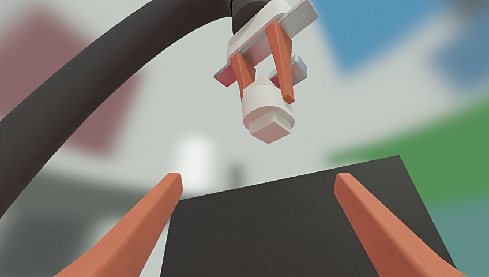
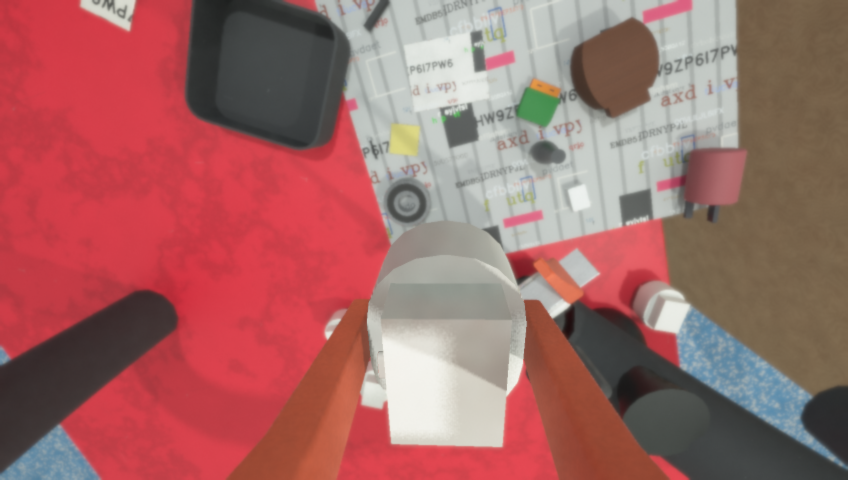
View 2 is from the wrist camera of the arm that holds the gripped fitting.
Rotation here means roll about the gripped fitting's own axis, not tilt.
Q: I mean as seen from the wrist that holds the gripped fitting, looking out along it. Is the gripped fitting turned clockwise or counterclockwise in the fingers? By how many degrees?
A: 0°
